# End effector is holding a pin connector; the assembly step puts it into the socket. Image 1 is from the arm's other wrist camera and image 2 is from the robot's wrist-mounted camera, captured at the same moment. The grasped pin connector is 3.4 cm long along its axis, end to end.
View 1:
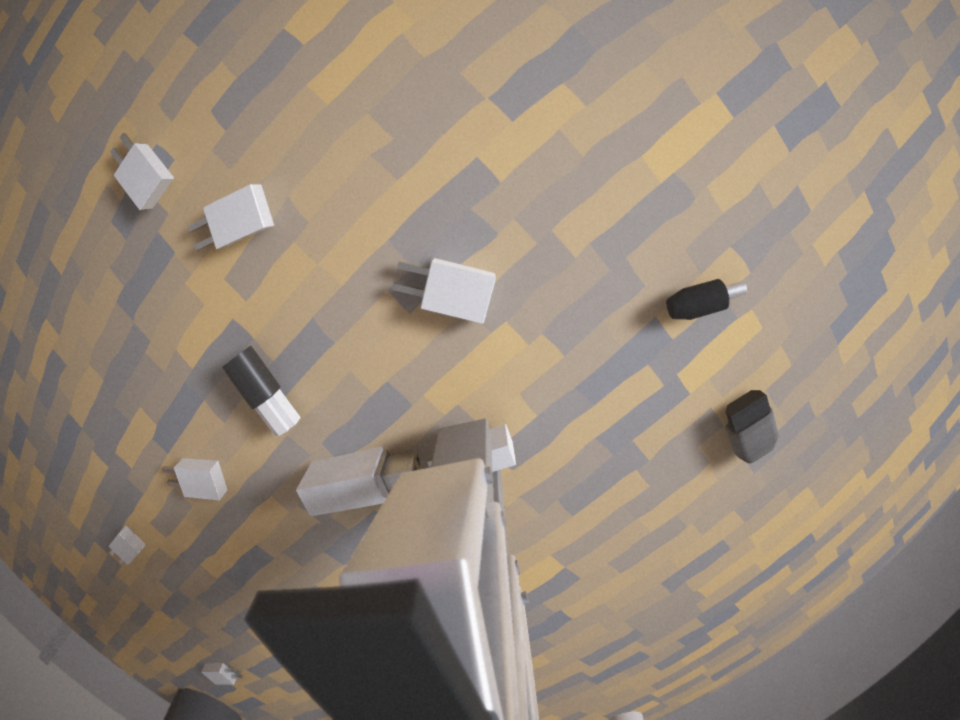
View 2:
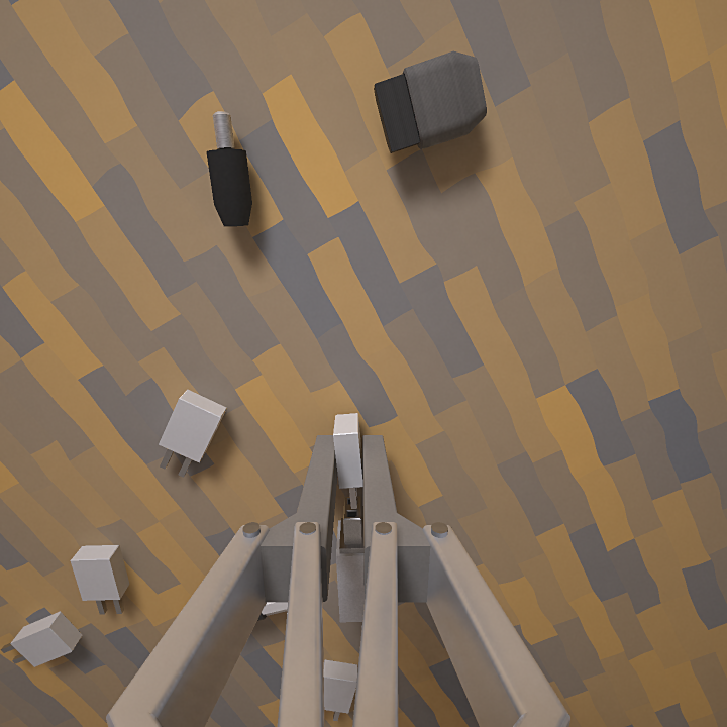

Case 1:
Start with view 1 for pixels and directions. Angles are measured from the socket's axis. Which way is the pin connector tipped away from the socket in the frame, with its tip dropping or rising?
dropping
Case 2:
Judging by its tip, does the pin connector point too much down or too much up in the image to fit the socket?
down
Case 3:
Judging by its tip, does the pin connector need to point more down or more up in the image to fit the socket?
up
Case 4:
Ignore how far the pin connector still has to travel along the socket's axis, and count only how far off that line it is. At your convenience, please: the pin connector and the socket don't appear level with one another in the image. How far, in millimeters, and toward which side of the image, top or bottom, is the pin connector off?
Toward the bottom, 2 mm
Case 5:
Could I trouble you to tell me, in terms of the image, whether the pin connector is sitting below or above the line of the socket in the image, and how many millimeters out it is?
Below, 2 mm
